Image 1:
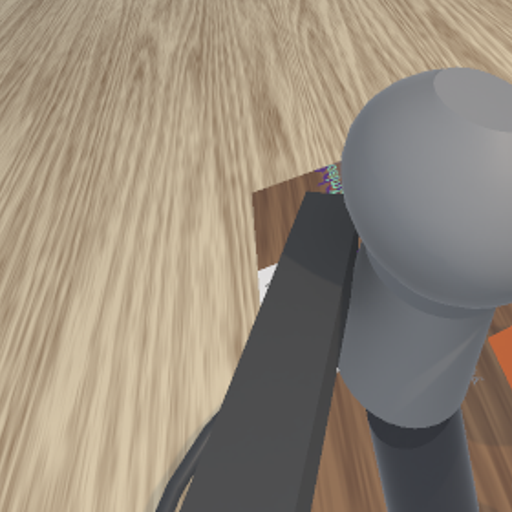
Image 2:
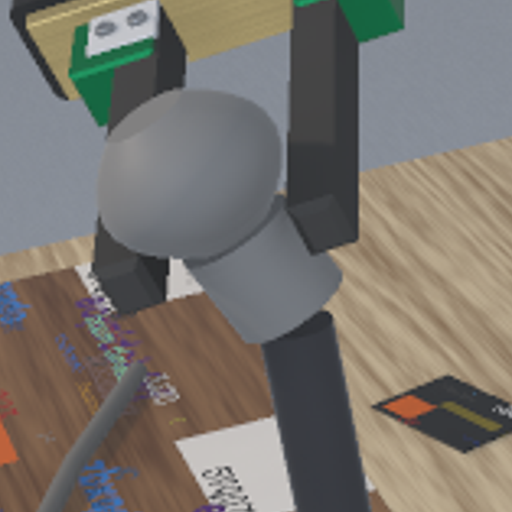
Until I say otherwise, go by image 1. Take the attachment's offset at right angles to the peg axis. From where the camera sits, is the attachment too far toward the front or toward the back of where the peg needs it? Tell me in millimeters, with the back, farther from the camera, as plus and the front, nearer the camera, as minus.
+3.8 mm
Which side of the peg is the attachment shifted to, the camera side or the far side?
The far side, 3.8 mm.
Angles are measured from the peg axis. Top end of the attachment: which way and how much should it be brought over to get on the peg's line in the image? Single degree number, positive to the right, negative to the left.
-25°
